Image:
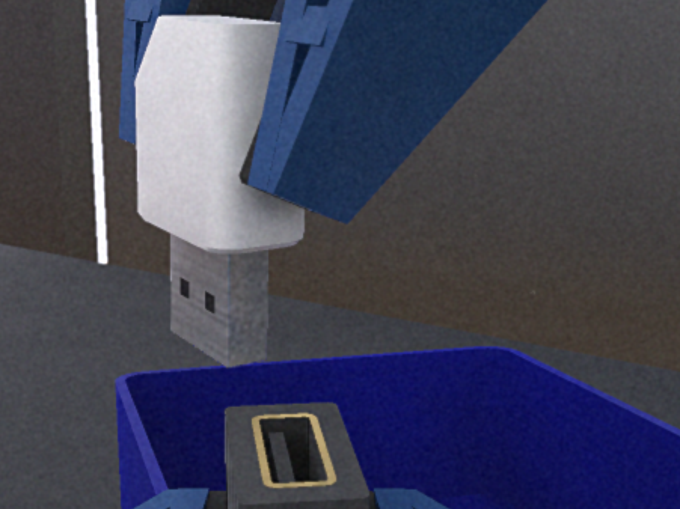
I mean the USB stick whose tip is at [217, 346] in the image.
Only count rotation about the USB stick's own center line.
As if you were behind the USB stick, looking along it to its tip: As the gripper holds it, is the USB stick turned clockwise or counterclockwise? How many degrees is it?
0°

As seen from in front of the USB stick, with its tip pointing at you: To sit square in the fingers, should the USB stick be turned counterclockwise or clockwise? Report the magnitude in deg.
0°
